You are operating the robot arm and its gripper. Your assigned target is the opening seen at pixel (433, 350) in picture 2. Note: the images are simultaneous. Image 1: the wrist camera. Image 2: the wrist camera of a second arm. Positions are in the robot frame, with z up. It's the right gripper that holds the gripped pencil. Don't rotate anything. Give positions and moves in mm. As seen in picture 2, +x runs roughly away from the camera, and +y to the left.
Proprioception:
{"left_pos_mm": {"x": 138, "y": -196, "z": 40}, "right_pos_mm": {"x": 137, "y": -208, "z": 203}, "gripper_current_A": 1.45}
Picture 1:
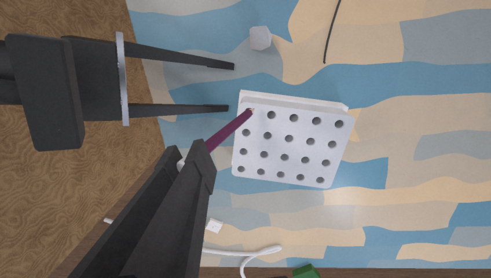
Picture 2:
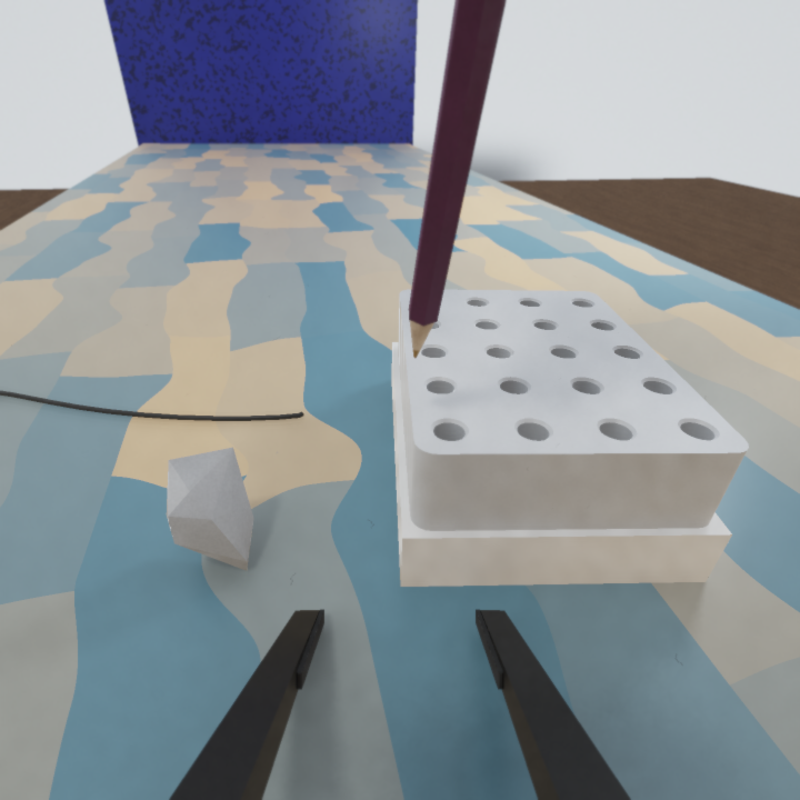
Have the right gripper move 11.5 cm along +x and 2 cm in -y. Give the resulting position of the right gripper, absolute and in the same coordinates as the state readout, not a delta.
{"x": 252, "y": -228, "z": 203}
